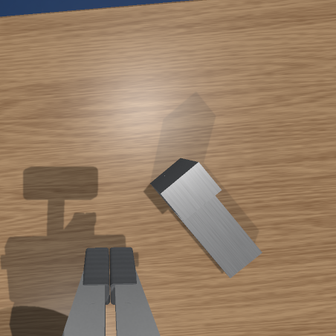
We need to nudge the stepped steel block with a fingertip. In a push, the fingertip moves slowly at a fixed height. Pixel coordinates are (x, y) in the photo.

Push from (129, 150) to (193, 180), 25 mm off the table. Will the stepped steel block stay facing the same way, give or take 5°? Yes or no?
No
